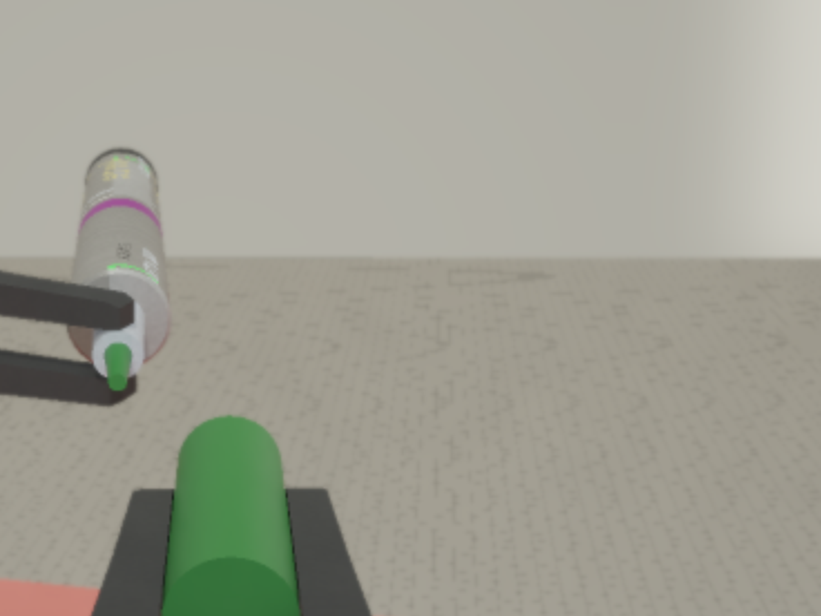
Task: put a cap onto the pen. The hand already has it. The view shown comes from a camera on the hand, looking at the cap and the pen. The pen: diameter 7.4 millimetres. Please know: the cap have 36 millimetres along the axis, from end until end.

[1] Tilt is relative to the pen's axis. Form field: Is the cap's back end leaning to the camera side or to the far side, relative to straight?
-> The back end leans 4° to the camera side.
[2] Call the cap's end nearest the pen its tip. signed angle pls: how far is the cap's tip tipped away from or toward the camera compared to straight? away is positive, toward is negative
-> +4°
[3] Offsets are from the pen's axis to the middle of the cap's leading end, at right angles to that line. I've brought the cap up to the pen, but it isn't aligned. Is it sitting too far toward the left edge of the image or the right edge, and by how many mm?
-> The right edge, 11.8 mm
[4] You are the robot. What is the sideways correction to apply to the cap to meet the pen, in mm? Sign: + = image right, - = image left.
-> -11.8 mm
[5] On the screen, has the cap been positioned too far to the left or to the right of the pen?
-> It has been positioned too far to the right.
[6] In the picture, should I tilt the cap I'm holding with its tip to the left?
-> Yes
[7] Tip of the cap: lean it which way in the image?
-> Left
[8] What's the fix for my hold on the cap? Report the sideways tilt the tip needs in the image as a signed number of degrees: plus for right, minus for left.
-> -4°
